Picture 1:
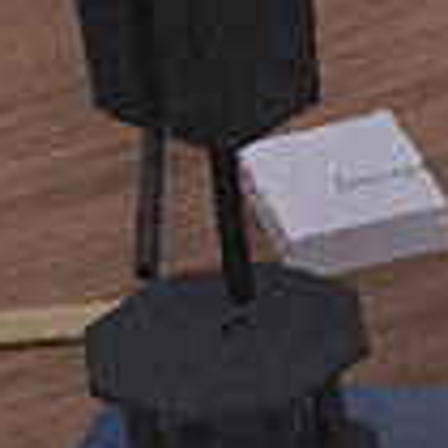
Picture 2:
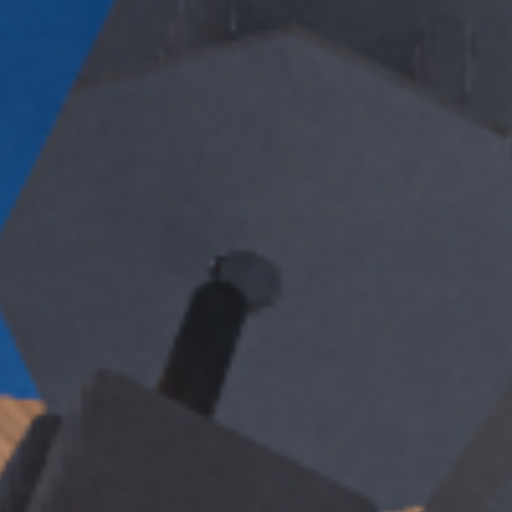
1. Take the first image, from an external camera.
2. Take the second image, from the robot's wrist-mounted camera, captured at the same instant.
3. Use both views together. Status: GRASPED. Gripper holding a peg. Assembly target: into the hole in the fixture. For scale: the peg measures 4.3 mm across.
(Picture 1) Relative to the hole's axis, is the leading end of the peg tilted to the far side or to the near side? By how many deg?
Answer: 1° to the near side

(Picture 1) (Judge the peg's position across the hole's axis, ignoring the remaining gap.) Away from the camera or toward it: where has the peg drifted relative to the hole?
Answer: Away from it
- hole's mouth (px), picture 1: [237, 326]
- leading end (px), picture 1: [241, 300]
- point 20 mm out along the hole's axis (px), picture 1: [220, 211]
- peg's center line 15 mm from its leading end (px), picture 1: [230, 212]
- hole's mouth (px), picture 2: [244, 283]
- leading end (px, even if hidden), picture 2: [221, 300]
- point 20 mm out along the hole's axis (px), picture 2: [199, 438]
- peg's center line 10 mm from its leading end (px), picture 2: [194, 374]
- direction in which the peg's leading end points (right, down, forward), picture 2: [0.08, -0.43, 0.90]
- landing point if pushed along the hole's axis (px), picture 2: [229, 273]
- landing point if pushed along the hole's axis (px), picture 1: [245, 322]

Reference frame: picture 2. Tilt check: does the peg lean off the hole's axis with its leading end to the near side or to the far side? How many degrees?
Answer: 0°

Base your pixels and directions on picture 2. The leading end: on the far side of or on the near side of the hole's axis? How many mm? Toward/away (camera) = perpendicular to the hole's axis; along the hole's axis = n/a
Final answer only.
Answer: 0.5 mm to the near side
